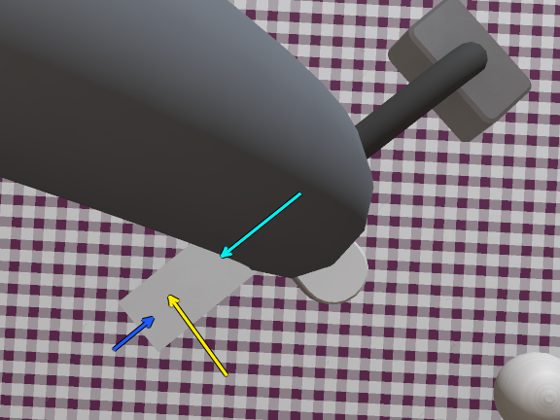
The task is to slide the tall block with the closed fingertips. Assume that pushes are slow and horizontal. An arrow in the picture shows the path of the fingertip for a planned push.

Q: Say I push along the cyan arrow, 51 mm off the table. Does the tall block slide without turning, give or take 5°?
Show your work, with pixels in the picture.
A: The push goes from (299, 194) to (222, 255).
In the picture, it goes mostly left.
The center of mass is at (189, 286).
The push's line passes through the center of mass.
Pushing left, through the center of mass, slides it with almost no turn.
Answer: Yes.
